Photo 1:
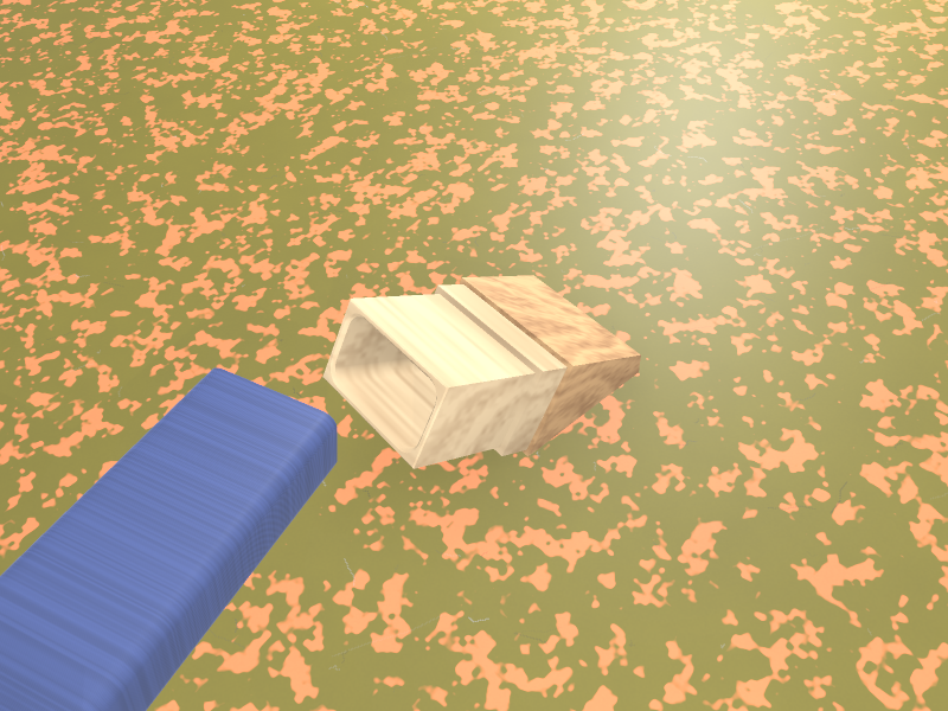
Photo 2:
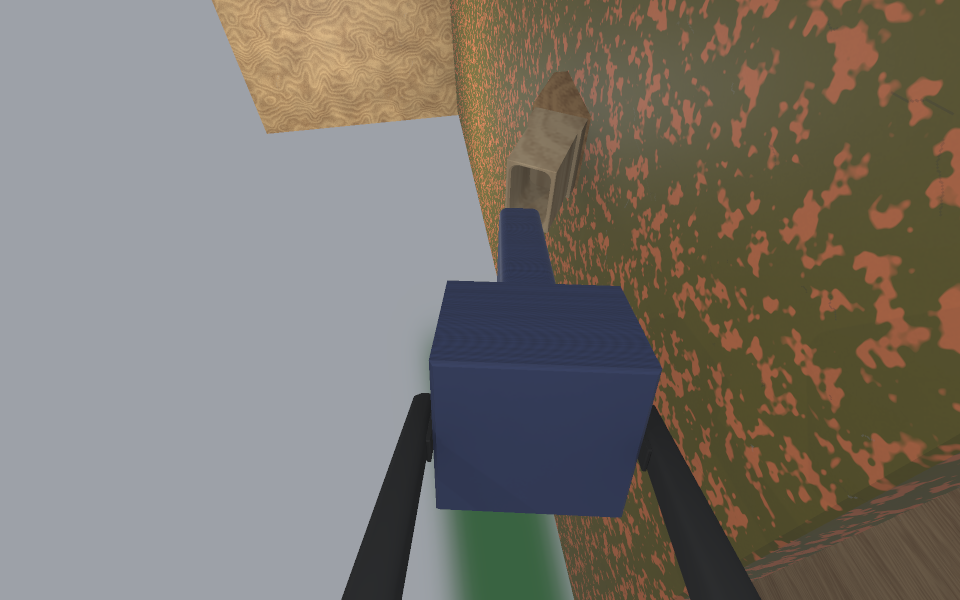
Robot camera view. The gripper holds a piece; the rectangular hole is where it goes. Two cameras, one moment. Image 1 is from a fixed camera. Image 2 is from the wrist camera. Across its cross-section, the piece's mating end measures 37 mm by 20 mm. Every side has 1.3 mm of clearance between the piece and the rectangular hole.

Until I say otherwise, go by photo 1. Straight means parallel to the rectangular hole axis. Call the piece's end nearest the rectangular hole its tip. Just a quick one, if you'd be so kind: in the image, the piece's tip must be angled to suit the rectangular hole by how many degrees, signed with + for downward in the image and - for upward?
+32.4°
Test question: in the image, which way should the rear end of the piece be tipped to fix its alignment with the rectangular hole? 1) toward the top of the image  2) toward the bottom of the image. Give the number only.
1
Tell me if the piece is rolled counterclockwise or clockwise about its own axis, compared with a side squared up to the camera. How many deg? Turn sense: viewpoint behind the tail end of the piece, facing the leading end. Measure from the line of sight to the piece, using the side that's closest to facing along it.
Counterclockwise, 29.3 degrees
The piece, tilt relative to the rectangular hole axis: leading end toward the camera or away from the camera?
Away
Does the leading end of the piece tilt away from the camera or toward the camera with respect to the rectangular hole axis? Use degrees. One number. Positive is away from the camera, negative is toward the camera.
6.5
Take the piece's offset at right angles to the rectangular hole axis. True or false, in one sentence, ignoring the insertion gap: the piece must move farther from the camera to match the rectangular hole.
False, it must not move farther from the camera.
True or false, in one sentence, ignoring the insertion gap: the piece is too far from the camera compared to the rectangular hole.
True, it is too far from the camera.
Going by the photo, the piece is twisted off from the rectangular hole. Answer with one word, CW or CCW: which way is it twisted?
CCW
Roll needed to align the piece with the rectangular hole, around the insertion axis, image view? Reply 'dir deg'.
cw 4.1
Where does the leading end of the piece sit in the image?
(273, 417)
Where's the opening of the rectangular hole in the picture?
(380, 381)
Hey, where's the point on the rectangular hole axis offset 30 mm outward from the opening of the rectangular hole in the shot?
(292, 394)
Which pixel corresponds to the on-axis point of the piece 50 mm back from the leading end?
(142, 565)
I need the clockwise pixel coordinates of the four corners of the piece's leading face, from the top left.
(209, 363), (336, 416), (337, 469), (216, 417)
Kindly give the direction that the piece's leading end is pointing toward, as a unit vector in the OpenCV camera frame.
[0.41, -0.59, 0.70]
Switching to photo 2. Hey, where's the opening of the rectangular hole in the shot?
(528, 198)
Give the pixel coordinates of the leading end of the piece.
(517, 243)
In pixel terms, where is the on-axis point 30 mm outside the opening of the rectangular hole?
(507, 234)
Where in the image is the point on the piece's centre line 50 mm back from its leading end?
(521, 288)
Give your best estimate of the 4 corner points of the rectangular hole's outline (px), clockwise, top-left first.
(510, 164), (551, 175), (543, 229), (508, 218)
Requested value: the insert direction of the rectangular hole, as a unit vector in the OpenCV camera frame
[0.41, -0.75, 0.52]
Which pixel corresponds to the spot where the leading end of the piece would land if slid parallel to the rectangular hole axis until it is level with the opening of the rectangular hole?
(539, 202)
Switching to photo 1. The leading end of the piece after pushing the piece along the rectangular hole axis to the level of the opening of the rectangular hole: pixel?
(372, 400)
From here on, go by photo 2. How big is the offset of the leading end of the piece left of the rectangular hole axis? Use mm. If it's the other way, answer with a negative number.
-7
